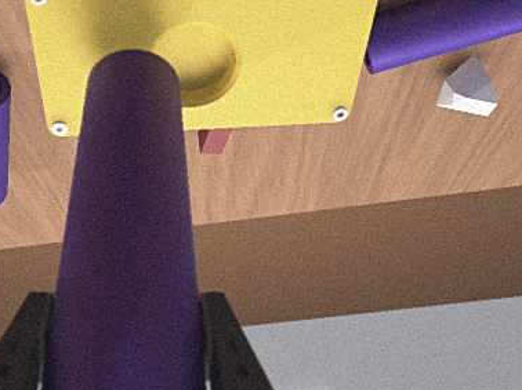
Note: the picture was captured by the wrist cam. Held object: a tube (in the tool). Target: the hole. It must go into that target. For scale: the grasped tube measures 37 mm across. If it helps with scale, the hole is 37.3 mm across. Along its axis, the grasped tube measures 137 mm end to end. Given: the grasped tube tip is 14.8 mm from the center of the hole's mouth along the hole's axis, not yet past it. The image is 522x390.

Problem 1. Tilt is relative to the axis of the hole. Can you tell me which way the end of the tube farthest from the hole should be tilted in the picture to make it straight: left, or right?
Right
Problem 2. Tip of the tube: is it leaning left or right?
Right.
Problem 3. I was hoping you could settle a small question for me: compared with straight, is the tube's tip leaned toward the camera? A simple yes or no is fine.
Yes
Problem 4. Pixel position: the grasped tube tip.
(133, 88)
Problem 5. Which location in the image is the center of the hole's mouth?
(193, 67)
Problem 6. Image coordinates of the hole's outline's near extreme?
(189, 27)
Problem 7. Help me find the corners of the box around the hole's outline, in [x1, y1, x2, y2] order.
[149, 26, 236, 103]
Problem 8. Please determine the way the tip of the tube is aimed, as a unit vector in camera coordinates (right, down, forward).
[-0.03, -0.64, 0.77]
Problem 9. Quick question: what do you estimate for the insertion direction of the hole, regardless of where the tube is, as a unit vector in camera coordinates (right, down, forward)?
[-0.07, -0.56, 0.82]
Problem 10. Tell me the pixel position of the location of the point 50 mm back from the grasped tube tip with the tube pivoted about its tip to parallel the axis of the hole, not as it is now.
(136, 170)
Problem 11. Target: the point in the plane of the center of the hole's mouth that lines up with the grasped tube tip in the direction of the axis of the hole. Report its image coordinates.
(132, 70)
